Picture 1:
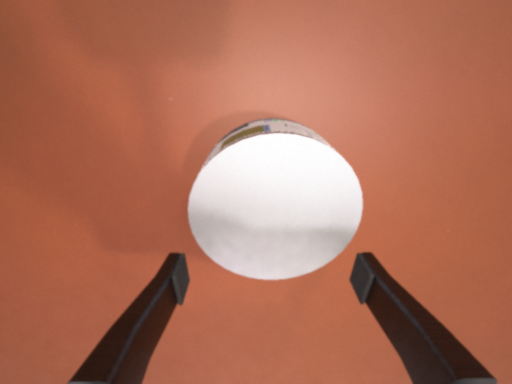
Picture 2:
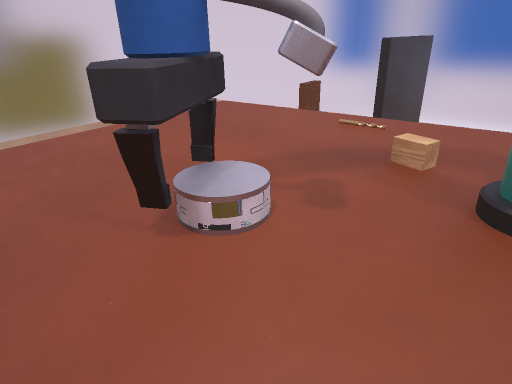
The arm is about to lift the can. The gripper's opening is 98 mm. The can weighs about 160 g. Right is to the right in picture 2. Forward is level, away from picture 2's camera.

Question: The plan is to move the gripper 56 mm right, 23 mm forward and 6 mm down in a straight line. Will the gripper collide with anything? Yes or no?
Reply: Yes
